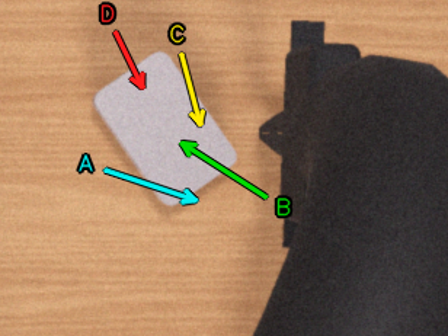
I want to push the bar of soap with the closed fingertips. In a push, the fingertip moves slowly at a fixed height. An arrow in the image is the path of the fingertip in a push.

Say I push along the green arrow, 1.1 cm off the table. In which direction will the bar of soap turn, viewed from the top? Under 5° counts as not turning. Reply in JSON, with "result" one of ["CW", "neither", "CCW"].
{"result": "neither"}
